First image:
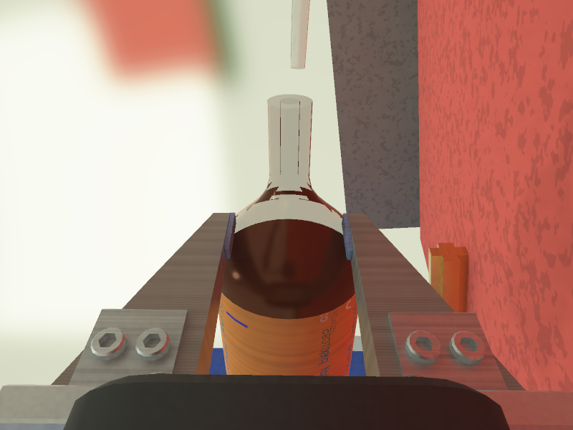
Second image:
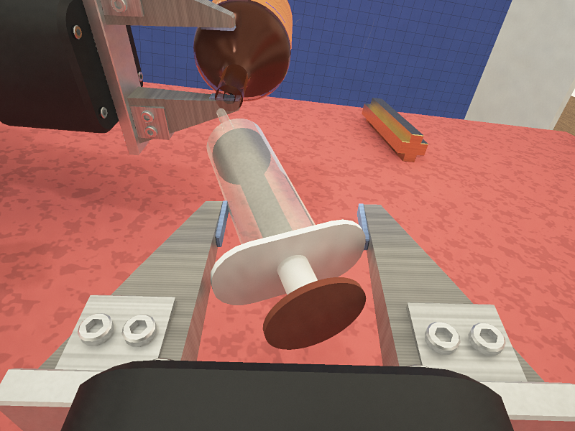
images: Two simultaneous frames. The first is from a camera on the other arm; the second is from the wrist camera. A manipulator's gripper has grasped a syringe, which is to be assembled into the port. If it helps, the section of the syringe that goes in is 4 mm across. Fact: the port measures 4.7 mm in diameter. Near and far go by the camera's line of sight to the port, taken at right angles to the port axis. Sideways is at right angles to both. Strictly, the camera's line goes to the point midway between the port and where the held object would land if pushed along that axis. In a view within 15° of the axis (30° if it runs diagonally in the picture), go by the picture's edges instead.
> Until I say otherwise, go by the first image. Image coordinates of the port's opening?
[290, 101]

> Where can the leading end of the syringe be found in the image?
[297, 68]

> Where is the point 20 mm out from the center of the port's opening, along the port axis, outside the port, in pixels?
[290, 4]

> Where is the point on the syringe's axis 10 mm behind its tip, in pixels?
[300, 18]

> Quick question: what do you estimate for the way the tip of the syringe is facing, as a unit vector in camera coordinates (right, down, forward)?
[-0.05, 0.97, 0.22]

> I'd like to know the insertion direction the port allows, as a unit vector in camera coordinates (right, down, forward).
[0.00, 0.83, 0.56]

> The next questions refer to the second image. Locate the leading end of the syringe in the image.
[220, 112]

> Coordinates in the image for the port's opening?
[229, 98]

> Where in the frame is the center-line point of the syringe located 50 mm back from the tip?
[260, 198]

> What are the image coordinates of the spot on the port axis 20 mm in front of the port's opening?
[221, 124]

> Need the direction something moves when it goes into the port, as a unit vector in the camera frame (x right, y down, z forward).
[0.02, -0.67, 0.74]

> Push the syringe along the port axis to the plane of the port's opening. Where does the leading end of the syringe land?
[223, 102]

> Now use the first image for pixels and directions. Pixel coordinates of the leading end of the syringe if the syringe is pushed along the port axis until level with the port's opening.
[296, 103]

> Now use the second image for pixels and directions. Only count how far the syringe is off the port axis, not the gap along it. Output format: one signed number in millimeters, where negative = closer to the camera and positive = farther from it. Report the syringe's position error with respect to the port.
2.2

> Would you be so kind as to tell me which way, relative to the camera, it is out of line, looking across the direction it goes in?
Away from the camera

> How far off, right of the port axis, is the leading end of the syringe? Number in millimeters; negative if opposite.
-1.4

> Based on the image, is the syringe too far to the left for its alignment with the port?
Yes
